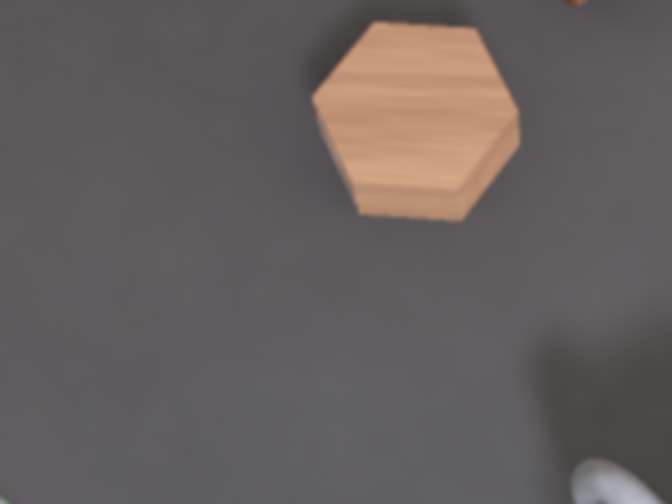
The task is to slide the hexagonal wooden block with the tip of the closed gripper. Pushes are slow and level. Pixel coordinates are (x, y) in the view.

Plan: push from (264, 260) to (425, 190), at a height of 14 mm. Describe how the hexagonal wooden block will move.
It slides, and turns counterclockwise by about 25° (seen from above).
